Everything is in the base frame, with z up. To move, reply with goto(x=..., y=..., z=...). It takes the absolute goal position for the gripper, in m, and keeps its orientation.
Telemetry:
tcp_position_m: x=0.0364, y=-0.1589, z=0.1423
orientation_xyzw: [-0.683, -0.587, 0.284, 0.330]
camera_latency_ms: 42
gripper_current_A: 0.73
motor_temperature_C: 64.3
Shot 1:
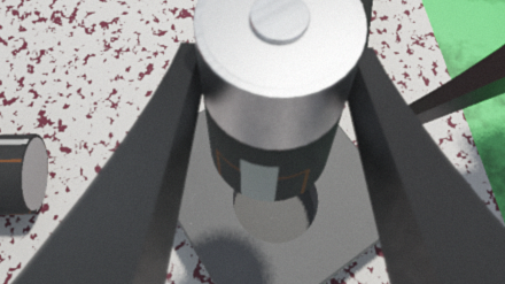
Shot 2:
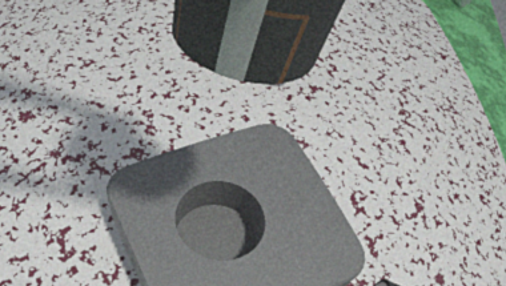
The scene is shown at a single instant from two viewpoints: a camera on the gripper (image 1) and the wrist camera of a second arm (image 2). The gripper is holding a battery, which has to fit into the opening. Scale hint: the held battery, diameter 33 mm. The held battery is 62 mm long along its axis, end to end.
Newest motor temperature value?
64.3 C
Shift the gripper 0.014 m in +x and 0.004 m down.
goto(x=0.0504, y=-0.1589, z=0.1383)
